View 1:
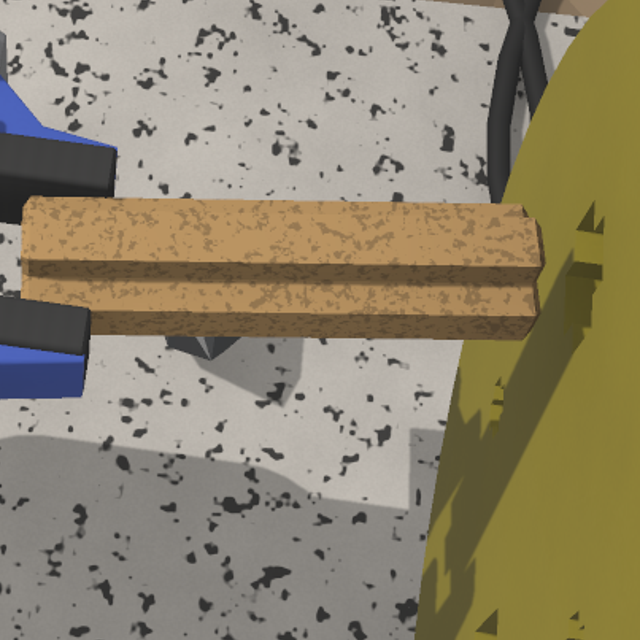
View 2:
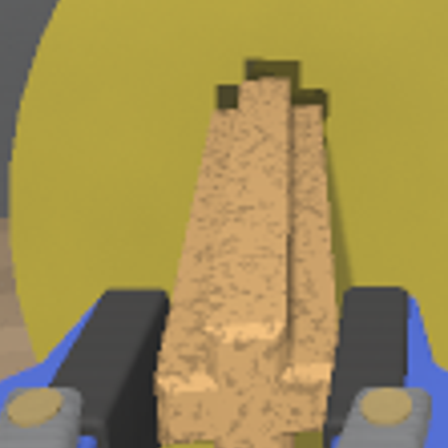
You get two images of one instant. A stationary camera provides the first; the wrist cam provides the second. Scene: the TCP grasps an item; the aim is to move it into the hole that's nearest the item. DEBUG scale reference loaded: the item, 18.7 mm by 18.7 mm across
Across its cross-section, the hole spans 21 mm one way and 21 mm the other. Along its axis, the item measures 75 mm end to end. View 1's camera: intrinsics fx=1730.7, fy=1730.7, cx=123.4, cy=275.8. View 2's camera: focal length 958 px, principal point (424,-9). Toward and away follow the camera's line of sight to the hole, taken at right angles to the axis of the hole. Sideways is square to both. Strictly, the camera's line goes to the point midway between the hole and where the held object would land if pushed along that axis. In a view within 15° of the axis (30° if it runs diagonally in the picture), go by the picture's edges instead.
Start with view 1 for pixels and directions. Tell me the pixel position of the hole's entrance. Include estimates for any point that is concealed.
(583,277)

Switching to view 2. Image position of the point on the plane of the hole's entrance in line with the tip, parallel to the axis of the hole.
(275,110)

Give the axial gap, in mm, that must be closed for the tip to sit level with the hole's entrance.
8.2 mm

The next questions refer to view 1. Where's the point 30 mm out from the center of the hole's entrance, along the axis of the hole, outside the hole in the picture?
(383,250)

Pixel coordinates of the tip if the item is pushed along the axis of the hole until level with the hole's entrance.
(584,279)

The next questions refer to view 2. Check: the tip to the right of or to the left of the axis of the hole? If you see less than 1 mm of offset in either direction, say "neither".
neither

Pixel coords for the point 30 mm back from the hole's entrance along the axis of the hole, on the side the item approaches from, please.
(240,185)

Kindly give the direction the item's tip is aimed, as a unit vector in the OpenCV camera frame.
[-0.13, -0.25, 0.96]

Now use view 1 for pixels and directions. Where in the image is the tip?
(529,272)

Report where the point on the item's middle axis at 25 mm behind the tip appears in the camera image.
(362,269)

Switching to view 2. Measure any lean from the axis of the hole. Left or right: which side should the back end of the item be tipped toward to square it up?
Left

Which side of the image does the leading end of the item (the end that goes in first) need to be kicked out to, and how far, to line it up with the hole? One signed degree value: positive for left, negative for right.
-7°

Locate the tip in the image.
(268,127)

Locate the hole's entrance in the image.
(271,113)
